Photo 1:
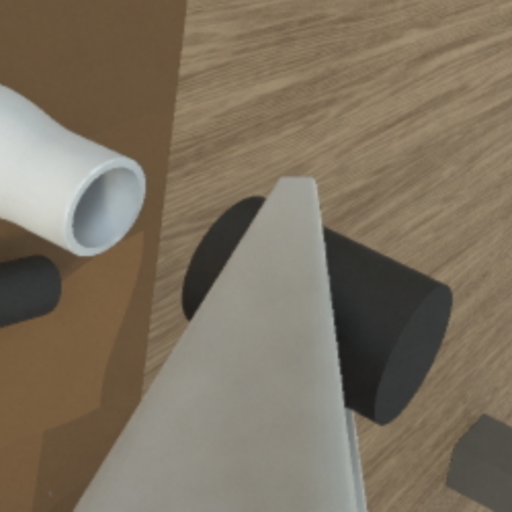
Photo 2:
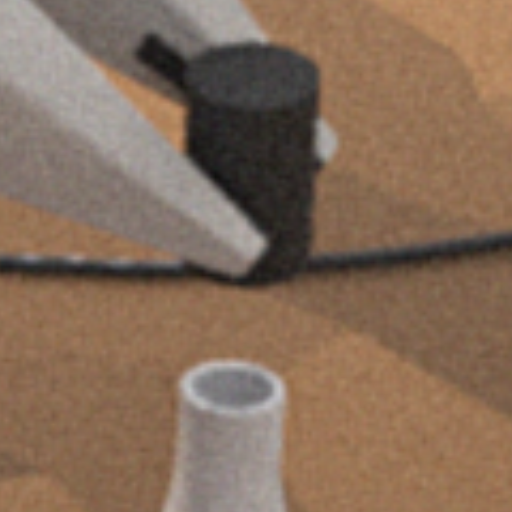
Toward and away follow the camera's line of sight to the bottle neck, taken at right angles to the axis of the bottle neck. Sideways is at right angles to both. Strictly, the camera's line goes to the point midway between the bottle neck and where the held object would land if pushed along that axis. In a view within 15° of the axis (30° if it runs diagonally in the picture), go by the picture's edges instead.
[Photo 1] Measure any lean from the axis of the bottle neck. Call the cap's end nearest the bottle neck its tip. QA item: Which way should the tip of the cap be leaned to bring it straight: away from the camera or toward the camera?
The tip should be leaned 3.8° away from the camera.
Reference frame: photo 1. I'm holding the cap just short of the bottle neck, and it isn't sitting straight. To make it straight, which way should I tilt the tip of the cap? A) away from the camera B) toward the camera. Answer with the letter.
A
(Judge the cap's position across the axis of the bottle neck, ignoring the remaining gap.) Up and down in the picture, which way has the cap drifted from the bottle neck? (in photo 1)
Up
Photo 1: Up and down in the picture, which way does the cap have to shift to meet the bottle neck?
Down
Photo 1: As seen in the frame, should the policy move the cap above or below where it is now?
Below
